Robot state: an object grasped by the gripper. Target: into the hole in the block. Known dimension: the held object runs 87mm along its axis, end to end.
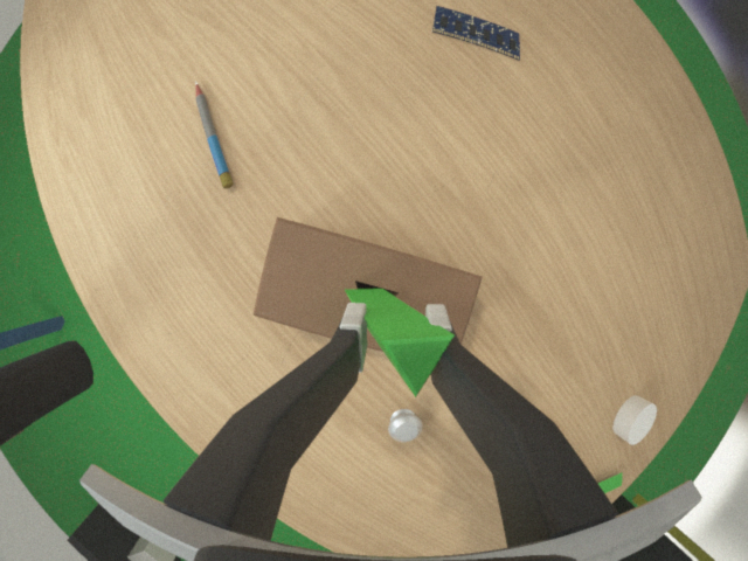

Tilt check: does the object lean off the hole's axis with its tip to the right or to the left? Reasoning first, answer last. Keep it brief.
Tip at (363, 299)
50 mm back along its center line: (385, 324)
If it were straight, that would be at (365, 321)
The difference has a component of 20.0 px to the right
At about 2.63 px/mm, that's 20.0 / 2.63 = 7.6 mm
Its rear end leans asin(7.6 / 50) = 9° that way, so its tip points to the left
Final answer: Left
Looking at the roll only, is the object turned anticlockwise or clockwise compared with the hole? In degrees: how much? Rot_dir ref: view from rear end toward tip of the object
Anticlockwise, 15°
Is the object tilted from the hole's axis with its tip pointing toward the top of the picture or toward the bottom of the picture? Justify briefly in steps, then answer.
Tip at (363, 299)
50 mm back along its center line: (385, 324)
If it were straight, that would be at (365, 321)
The difference has a component of 4.2 px toward the bottom of the picture
At about 2.55 px/mm, that's 4.2 / 2.55 = 1.6 mm
Its rear end leans asin(1.6 / 50) = 2° that way, so its tip points toward the top of the picture
Final answer: Up
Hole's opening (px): (373, 299)
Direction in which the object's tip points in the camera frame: [-0.24, -0.12, 0.96]
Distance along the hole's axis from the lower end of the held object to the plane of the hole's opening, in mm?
Unclear when looking along the axis: about 0 to 11 mm. A side view would help.
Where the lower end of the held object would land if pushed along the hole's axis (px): (363, 299)
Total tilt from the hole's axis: 9°
